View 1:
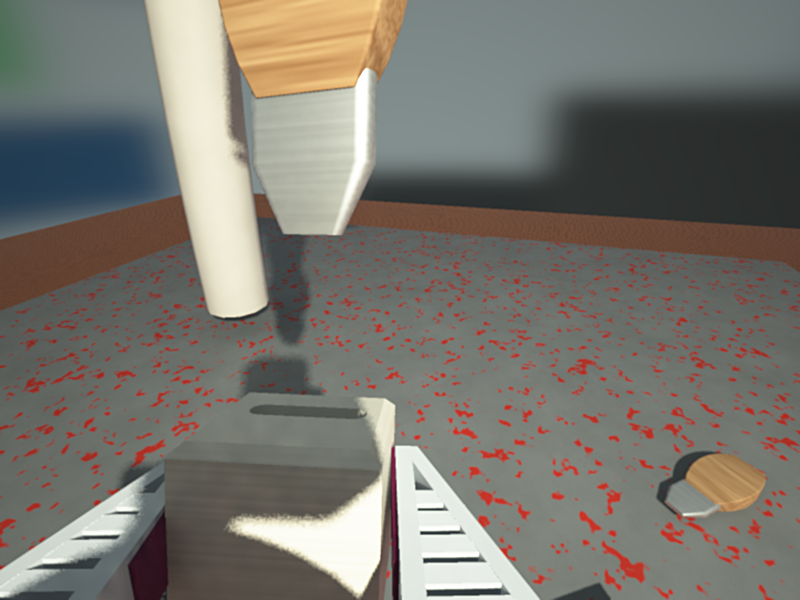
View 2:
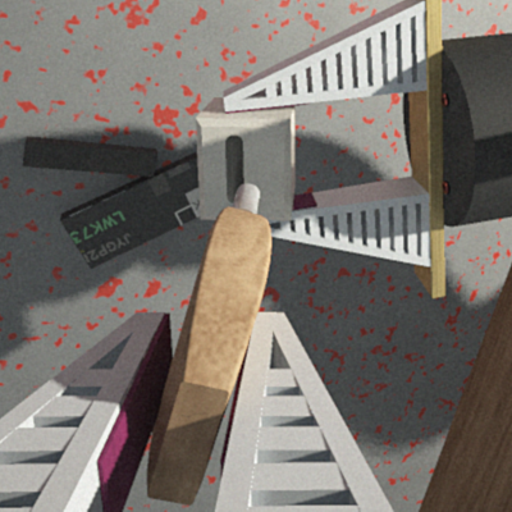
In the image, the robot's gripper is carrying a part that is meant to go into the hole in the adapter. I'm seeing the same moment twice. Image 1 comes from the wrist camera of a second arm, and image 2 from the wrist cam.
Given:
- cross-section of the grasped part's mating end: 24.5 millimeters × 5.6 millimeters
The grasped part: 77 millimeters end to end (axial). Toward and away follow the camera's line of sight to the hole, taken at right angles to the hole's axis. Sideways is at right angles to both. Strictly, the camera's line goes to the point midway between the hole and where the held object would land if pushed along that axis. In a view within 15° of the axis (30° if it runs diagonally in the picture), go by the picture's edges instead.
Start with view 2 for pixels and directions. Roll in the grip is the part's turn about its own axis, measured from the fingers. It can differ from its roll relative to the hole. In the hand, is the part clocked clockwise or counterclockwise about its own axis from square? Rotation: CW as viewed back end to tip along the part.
Clockwise

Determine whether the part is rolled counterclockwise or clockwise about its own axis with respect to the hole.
Clockwise

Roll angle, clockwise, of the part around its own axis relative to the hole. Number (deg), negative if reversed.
+17

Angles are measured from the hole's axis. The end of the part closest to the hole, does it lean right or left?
It leans left.

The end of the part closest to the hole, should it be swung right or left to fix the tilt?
It should be swung right.

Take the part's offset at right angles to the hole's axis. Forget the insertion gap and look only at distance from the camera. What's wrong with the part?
Too close to the camera.

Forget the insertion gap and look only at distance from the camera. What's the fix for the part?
Move it away from the camera.

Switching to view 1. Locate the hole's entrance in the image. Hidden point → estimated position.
(308, 411)

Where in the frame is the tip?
(312, 234)

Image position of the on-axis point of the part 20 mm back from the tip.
(312, 122)

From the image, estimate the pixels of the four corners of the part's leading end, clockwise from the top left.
(280, 233), (337, 234), (344, 235), (289, 234)

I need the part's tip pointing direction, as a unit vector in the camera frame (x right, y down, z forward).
[-0.03, 0.99, 0.13]

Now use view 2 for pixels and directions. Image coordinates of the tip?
(242, 207)

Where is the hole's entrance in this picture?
(234, 170)

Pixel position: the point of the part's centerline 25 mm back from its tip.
(231, 252)

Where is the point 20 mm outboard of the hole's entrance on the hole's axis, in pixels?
(224, 192)

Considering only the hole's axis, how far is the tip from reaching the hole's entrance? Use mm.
36.8 mm

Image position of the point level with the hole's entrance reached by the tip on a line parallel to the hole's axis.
(257, 163)

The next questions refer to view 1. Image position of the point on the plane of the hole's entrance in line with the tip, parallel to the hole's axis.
(310, 426)

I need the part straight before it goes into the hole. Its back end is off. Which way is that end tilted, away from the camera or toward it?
Toward the camera.
